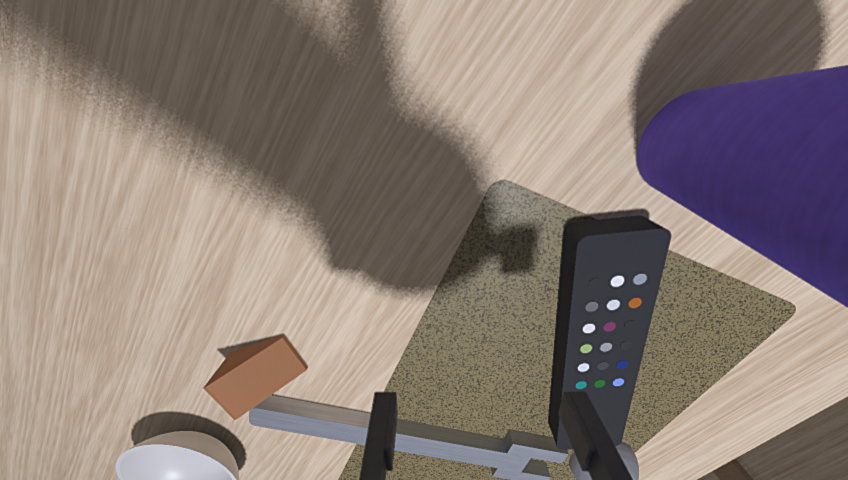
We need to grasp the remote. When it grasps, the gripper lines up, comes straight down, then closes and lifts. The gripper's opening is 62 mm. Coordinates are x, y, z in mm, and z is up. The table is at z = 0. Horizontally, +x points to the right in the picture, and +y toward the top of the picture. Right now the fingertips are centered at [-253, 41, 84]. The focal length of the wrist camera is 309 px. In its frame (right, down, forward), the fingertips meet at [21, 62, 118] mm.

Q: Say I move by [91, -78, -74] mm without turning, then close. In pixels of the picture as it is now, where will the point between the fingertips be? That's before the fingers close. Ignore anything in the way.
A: [584, 383]

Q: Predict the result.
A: It's held firmly, and lifts cleanly.
